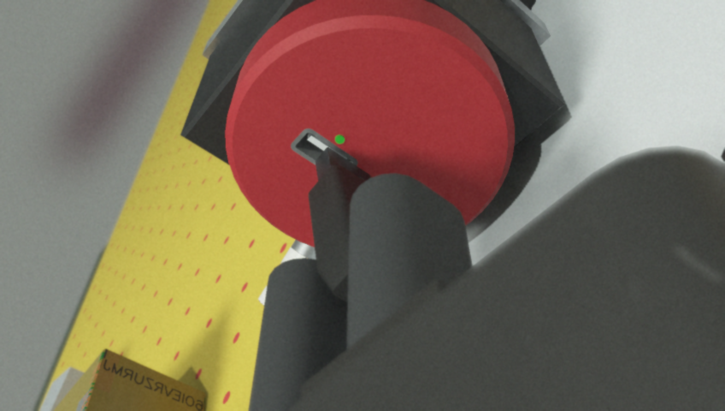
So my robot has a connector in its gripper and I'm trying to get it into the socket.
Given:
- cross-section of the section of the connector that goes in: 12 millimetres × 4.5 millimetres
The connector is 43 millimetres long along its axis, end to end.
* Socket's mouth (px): [324, 154]
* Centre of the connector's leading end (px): [342, 168]
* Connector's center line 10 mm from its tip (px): [347, 191]
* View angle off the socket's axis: 35°
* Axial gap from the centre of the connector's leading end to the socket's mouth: 0.6 mm
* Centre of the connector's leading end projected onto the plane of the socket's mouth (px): [342, 166]
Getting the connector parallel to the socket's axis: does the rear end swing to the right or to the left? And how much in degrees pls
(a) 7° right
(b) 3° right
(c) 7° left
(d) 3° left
c
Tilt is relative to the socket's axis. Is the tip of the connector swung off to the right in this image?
No.
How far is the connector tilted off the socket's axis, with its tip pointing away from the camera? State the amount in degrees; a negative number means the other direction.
8
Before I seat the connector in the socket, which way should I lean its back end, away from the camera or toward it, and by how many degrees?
Away from the camera, by 8 degrees.
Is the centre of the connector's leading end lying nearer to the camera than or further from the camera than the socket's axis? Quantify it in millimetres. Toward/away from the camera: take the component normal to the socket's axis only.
Further, 2.8 mm
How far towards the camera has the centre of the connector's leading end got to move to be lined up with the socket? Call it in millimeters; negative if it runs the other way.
2.8
